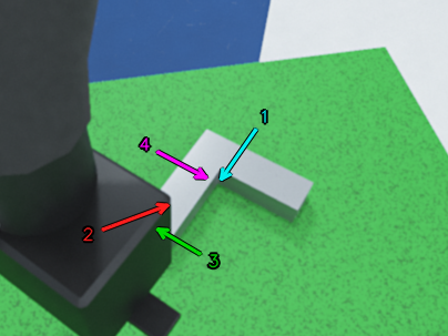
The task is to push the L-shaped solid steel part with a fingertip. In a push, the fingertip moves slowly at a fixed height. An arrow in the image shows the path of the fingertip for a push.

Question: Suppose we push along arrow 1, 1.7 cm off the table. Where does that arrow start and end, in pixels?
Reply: From [255, 129] to [221, 179]

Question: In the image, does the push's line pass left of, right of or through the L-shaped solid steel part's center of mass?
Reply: Through it

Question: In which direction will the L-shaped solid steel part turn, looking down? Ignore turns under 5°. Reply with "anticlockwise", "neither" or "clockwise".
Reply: neither
